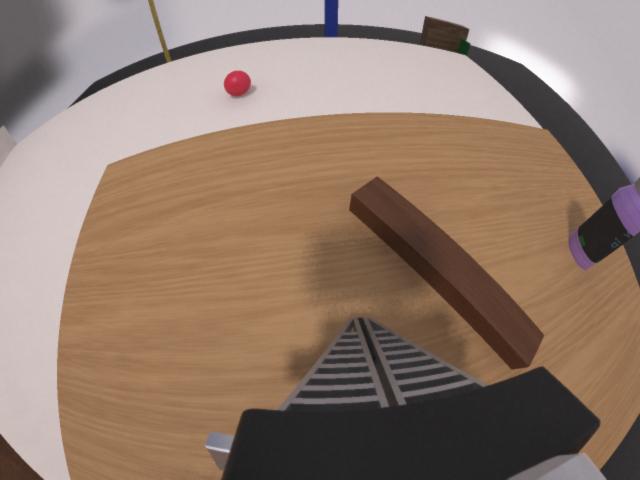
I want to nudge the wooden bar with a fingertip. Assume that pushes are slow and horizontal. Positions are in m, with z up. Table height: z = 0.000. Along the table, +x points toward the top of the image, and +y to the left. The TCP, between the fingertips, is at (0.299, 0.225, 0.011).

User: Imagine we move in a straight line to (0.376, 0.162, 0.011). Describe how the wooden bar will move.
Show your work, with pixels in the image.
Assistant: The push goes from (359, 321) to (438, 203).
In the image, it goes mostly up.
The center of mass is at (451, 272).
The push's line passes left of the center of mass.
Pushing up, left of the center of mass, turns it clockwise.
Answer: It slides, and turns clockwise by about 35° (seen from above).
